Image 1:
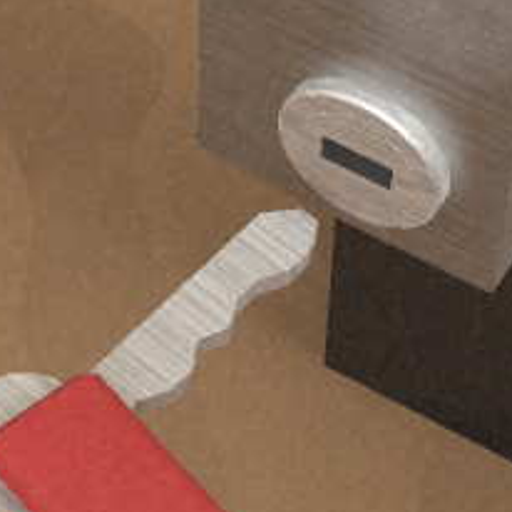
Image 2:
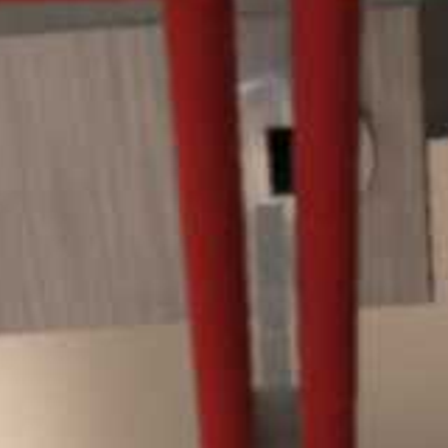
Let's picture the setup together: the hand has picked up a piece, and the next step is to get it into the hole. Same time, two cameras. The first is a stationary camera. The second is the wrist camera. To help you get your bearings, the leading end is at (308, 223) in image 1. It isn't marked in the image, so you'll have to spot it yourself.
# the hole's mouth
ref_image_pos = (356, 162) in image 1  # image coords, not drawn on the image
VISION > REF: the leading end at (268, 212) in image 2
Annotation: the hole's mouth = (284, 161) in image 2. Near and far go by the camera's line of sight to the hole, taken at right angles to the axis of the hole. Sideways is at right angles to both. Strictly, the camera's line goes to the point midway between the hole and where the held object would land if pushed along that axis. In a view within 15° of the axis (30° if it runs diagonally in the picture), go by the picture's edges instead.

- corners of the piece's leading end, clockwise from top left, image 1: (301, 208), (318, 221), (316, 237), (299, 224)
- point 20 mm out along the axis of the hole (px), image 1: (252, 307)
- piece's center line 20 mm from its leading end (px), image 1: (168, 355)
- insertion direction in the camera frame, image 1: [0.51, -0.70, 0.50]
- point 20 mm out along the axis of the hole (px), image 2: (289, 270)
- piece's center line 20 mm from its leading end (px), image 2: (274, 359)
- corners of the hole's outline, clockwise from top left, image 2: (264, 127), (299, 124), (304, 194), (270, 196)
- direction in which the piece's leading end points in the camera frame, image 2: [-0.04, -0.71, 0.70]
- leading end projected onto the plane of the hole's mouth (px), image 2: (267, 160)
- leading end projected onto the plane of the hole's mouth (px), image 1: (359, 152)
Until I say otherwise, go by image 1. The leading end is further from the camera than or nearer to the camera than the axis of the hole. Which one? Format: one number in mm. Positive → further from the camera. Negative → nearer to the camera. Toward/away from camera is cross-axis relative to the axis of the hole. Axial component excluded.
-1.7
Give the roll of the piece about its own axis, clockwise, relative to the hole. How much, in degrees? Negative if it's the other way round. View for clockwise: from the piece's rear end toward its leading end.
3
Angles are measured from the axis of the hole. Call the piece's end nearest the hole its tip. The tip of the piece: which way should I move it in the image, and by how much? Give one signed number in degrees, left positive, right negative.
9°
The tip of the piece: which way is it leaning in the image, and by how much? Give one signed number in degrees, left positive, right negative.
-9°
